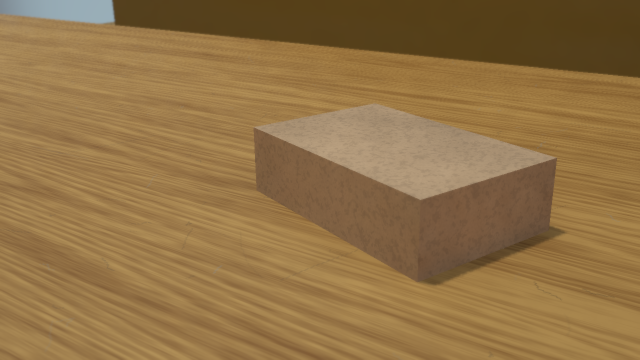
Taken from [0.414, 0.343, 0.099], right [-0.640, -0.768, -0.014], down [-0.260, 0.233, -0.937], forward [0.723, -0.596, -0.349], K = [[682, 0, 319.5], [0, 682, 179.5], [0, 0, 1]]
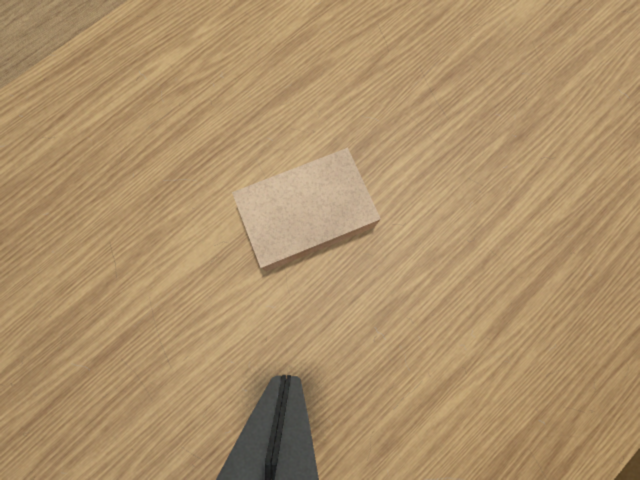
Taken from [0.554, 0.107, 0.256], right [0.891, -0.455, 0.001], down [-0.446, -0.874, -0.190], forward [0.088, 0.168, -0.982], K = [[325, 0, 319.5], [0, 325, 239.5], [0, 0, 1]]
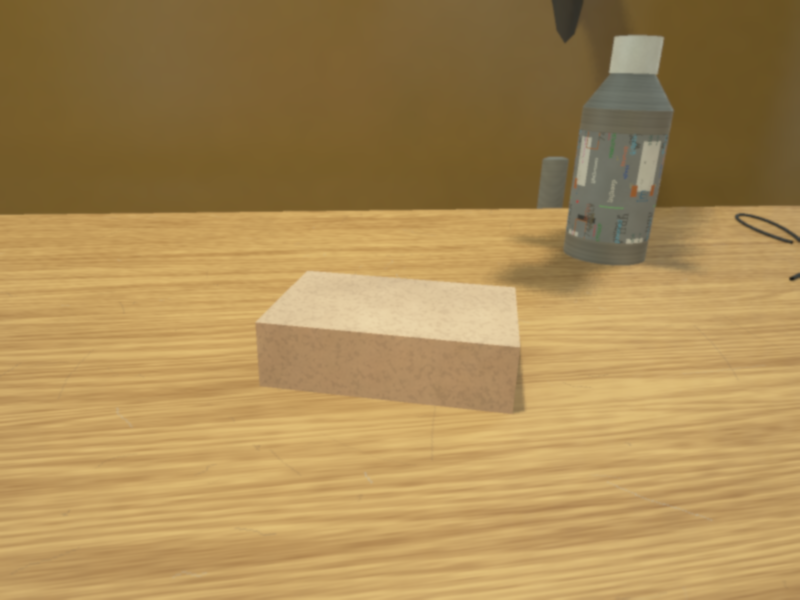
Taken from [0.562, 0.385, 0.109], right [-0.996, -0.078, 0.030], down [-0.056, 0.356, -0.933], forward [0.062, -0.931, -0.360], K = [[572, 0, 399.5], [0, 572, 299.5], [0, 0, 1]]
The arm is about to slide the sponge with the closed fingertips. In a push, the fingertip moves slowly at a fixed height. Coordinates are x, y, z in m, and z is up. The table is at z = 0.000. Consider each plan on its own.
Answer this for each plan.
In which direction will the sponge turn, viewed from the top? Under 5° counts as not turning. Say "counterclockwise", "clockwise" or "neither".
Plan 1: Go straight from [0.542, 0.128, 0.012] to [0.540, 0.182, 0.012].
clockwise
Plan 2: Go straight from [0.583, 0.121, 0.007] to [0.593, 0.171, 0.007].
counterclockwise
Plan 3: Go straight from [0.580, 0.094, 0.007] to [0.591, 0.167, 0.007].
counterclockwise
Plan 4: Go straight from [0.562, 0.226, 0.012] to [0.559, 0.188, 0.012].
counterclockwise
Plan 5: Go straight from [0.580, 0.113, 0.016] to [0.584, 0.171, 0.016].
counterclockwise
